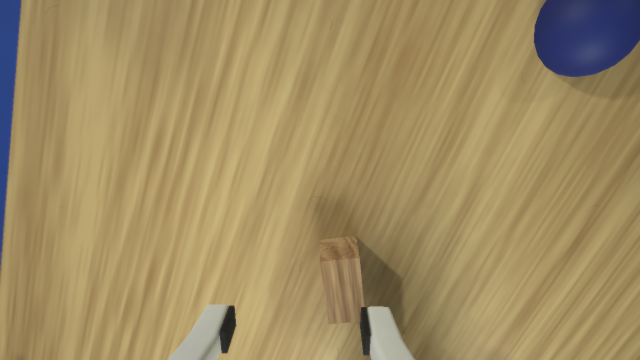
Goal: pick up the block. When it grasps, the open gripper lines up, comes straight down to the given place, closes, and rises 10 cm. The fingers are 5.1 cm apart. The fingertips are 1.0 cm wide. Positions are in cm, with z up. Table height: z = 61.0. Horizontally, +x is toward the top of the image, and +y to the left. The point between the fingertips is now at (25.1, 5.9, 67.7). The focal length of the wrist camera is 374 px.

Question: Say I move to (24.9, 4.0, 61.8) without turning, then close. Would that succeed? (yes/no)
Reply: yes

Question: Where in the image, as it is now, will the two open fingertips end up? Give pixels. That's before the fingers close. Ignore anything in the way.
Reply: (293, 245) and (385, 247)

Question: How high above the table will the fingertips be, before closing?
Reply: 0.8 cm
